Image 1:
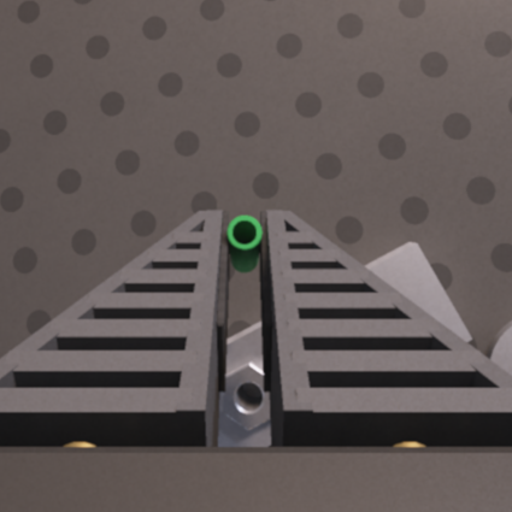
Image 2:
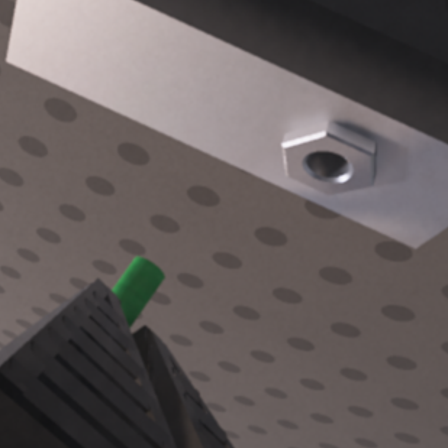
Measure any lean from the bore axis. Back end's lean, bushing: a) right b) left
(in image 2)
b
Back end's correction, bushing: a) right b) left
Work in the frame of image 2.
a
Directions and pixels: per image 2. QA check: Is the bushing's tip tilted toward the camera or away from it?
The tip is tilted 4° toward the camera.
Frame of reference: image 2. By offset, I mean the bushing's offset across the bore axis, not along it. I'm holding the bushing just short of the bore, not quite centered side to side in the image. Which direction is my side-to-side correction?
Rightward.
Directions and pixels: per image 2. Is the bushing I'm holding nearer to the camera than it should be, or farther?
It's farther than it should be.
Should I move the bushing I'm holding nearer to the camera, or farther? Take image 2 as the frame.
I should move it nearer.
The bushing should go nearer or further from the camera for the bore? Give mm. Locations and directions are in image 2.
Nearer, 24.7 mm.
